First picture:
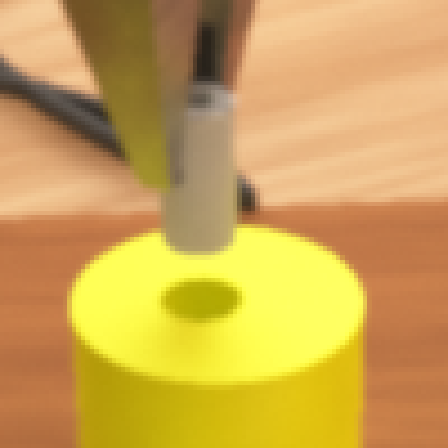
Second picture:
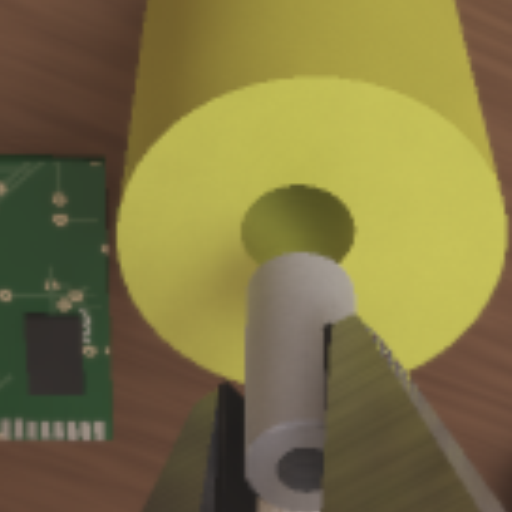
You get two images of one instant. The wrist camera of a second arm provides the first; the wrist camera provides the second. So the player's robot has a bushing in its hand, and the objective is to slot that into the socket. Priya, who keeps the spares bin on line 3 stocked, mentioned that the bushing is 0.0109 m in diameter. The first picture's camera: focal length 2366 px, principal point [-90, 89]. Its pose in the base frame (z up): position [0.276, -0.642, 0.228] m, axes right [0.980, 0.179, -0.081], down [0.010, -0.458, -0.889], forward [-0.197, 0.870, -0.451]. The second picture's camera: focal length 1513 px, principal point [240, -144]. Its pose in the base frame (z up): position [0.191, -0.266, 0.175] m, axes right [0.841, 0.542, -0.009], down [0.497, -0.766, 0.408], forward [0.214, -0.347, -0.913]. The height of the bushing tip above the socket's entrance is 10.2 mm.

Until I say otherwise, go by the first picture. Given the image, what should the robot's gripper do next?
It's lined up and straight, so guide it straight in.
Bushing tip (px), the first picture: [199, 238]
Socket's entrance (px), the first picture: [201, 298]
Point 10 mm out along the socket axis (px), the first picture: [199, 239]
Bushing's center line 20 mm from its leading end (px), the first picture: [195, 114]
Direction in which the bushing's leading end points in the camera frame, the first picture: [0.08, 0.89, 0.46]
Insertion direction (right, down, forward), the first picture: [0.08, 0.89, 0.45]
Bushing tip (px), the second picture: [300, 296]
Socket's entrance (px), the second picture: [297, 232]
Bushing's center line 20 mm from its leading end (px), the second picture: [305, 448]
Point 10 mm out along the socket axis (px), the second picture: [300, 295]
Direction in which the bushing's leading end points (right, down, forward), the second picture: [0.01, -0.41, 0.91]
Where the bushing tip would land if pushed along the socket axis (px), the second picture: [297, 231]
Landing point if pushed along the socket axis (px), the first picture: [201, 298]
